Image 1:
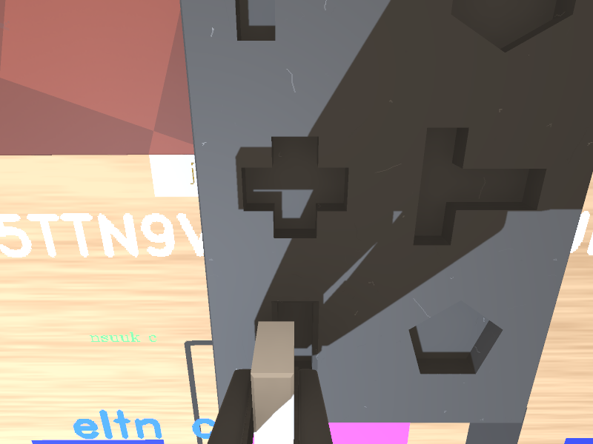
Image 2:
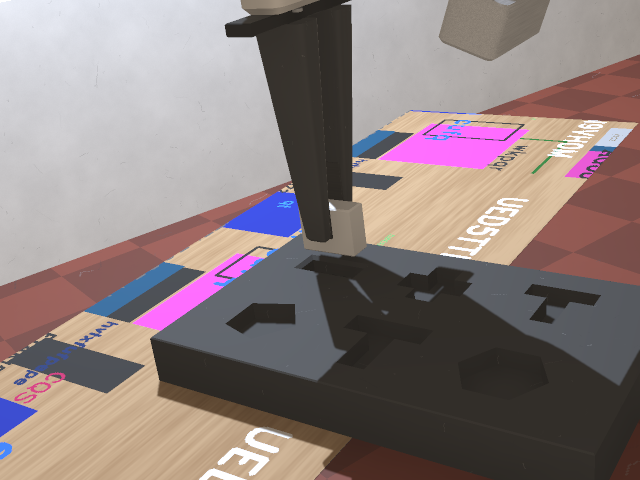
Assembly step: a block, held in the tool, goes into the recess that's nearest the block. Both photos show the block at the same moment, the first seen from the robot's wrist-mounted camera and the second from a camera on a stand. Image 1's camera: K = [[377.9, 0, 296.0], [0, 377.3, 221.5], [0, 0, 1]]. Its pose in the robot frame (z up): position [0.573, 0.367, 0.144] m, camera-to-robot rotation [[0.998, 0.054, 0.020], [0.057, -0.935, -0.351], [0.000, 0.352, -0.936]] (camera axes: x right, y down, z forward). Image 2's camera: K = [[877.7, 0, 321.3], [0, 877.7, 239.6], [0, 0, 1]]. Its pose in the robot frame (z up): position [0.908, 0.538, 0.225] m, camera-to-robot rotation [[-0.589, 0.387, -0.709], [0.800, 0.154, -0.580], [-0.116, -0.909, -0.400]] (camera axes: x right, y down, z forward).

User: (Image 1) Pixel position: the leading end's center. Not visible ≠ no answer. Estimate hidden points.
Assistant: (277, 356)
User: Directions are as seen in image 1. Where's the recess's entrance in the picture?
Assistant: (295, 342)
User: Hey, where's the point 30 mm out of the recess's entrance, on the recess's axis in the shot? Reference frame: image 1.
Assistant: (295, 405)
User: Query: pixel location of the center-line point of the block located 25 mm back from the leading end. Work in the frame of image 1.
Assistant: (273, 412)
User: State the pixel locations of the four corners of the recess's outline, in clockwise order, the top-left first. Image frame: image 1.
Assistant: (276, 305), (313, 305), (312, 376), (278, 376)
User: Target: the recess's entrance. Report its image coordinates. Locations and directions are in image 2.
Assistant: (331, 266)
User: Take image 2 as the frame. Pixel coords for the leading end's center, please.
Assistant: (335, 248)
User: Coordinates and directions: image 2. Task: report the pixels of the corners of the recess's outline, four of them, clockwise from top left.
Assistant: (299, 266), (312, 256), (364, 265), (351, 276)
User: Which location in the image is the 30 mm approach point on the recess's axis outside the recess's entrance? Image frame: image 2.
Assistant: (324, 214)
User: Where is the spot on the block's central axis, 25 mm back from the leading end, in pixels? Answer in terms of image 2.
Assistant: (329, 205)
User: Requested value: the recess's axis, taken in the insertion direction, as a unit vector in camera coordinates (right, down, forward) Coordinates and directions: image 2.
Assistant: [0.12, 0.91, 0.40]
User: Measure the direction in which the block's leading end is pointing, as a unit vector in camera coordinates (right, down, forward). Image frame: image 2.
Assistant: [0.13, 0.91, 0.39]
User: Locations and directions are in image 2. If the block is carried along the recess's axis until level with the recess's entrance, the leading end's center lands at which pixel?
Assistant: (336, 260)
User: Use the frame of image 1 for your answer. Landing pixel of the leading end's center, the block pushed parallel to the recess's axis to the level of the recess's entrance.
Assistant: (278, 343)
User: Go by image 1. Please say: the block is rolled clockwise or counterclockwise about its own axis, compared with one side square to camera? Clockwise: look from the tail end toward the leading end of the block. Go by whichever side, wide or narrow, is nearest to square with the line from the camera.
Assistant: Counterclockwise
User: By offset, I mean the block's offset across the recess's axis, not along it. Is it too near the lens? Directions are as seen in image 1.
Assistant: No
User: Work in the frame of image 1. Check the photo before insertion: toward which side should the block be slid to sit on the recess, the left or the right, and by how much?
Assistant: The right, 7 mm
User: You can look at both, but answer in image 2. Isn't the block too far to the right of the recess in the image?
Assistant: Yes
